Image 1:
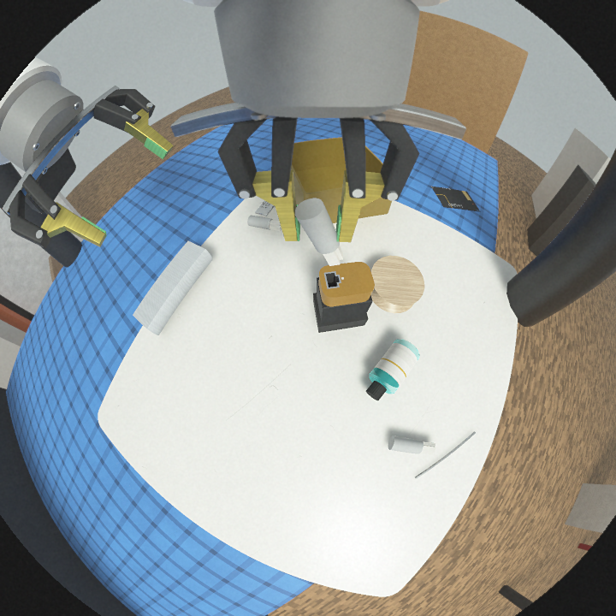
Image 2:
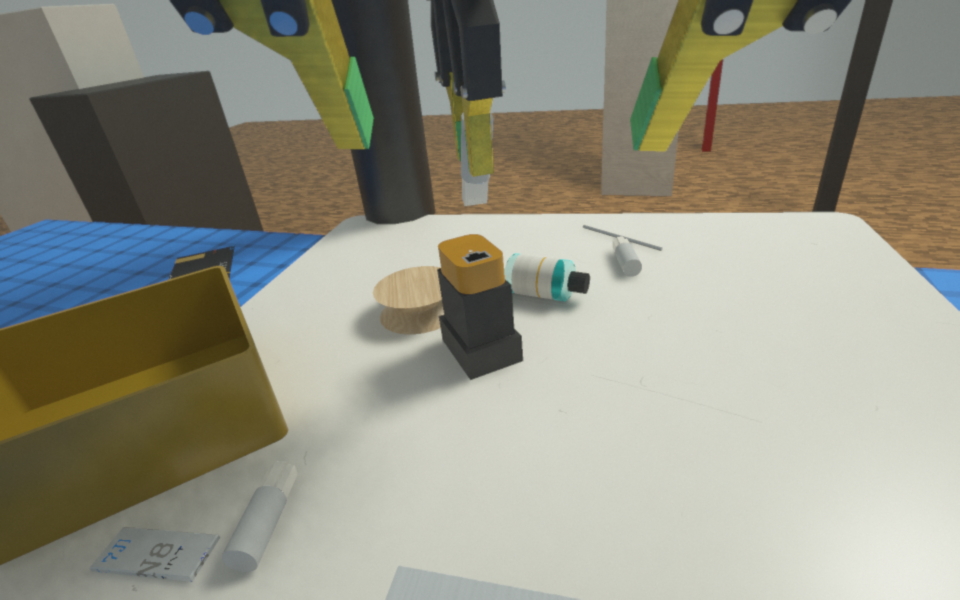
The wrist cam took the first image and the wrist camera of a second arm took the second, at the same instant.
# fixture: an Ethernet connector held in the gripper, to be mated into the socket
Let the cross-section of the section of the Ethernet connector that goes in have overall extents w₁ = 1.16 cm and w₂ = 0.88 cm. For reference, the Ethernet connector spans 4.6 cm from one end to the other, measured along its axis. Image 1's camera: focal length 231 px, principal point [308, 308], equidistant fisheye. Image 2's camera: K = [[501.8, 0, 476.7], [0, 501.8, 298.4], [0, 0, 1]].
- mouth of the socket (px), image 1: [331, 279]
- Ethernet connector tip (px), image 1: [334, 257]
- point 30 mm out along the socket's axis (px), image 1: [334, 256]
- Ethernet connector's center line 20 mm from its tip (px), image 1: [325, 239]
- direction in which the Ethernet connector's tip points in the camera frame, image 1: [0.36, 0.33, 0.87]
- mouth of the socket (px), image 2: [476, 257]
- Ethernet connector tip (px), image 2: [474, 201]
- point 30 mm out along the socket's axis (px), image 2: [471, 204]
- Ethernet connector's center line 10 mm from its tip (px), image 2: [474, 184]
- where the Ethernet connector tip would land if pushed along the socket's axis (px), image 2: [480, 256]
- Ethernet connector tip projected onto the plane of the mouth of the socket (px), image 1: [331, 282]
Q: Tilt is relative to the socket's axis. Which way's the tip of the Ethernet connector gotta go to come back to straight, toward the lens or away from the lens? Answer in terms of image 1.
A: Toward
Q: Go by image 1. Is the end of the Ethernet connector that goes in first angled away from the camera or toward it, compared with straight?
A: away
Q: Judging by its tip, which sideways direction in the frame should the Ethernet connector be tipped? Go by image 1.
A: Left
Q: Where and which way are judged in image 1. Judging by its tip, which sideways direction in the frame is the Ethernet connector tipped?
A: Right
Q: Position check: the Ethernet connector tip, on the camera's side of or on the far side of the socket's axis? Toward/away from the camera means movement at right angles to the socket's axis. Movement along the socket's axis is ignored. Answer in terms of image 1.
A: camera's side
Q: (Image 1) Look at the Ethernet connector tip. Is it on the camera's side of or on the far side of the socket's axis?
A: camera's side
